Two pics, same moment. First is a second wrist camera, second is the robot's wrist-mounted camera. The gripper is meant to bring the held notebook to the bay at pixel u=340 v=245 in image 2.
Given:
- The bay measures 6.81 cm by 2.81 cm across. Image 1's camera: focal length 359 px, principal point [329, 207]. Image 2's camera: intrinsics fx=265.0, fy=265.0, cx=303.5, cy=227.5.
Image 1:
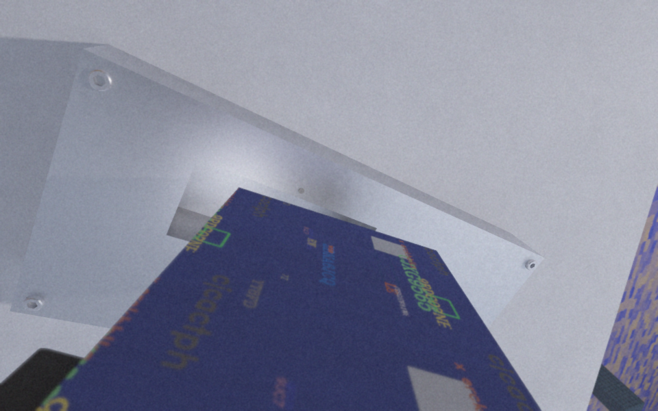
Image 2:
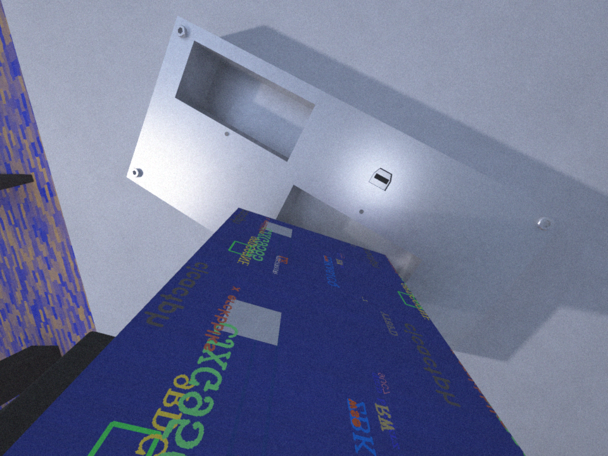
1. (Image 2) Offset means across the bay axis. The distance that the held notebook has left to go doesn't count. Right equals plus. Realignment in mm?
12.7 mm
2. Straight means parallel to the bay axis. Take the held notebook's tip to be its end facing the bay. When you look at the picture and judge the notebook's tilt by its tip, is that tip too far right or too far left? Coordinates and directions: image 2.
The tip is too far left.
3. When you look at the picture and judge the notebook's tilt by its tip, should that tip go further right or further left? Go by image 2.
The tip should go further right.
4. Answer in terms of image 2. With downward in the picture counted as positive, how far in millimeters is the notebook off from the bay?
+1.0 mm
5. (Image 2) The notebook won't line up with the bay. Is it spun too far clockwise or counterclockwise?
It's spun 9° too far counterclockwise.
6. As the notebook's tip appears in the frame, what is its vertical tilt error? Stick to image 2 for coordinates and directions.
Tip tilted up
